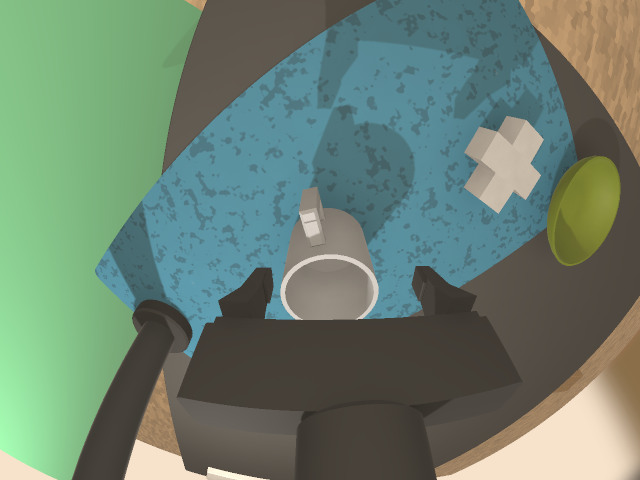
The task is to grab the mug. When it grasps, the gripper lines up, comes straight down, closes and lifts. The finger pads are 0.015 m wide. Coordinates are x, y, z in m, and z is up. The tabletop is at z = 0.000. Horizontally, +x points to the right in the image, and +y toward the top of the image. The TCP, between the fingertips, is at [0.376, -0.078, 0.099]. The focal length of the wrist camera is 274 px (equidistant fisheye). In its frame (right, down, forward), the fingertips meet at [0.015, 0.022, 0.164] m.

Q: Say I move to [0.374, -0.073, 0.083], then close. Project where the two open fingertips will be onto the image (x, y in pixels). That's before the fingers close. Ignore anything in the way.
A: [272, 255] and [404, 254]

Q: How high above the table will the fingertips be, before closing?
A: 0.083 m

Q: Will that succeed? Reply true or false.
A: false

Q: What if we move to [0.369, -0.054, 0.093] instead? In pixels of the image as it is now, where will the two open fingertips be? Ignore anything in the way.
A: [258, 236] and [405, 236]

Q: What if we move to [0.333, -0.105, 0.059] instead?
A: [231, 272] and [339, 273]

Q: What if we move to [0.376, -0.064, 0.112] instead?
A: [267, 269] and [423, 268]

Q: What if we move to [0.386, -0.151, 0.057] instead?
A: [299, 313] and [395, 312]

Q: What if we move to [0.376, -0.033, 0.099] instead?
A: [265, 208] and [426, 208]

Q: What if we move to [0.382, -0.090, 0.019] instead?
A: [294, 232] and [392, 232]

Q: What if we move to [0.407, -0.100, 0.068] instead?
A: [323, 276] and [434, 273]

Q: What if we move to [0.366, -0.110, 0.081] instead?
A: [266, 296] and [385, 295]
